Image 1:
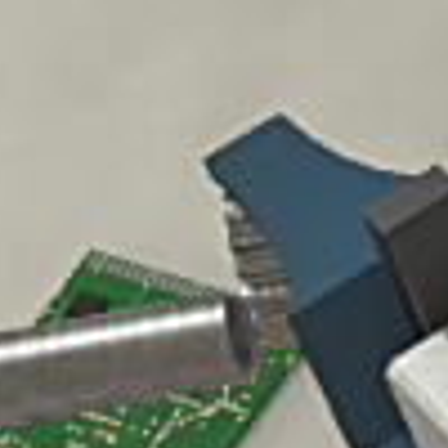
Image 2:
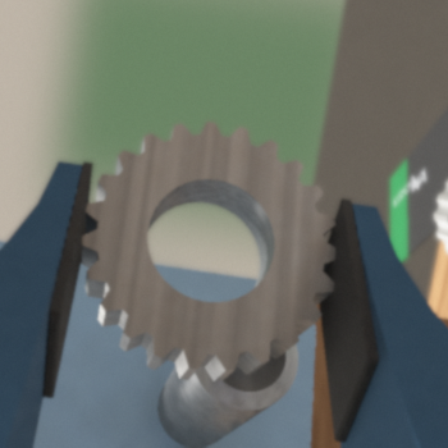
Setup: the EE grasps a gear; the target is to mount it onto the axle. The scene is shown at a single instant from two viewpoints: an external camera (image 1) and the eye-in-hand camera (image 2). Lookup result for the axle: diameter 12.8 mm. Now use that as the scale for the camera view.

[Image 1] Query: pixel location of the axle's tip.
(252, 334)
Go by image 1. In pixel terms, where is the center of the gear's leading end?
(251, 247)
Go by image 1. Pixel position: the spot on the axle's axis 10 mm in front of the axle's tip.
(324, 321)
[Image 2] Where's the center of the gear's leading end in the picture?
(201, 258)
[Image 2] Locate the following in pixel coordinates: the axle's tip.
(247, 351)
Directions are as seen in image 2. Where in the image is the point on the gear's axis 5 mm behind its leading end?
(207, 246)
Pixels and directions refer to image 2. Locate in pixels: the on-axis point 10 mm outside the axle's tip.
(264, 333)
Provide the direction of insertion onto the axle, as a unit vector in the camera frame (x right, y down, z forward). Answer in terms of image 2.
[-0.04, 0.41, 0.91]
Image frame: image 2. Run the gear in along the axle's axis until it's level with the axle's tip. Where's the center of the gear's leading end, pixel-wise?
(198, 264)
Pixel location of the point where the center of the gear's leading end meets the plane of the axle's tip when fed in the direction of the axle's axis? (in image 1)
(234, 250)
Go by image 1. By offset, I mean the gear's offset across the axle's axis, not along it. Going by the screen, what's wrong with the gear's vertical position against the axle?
It's high
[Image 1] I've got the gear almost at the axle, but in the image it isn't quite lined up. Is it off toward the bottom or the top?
top
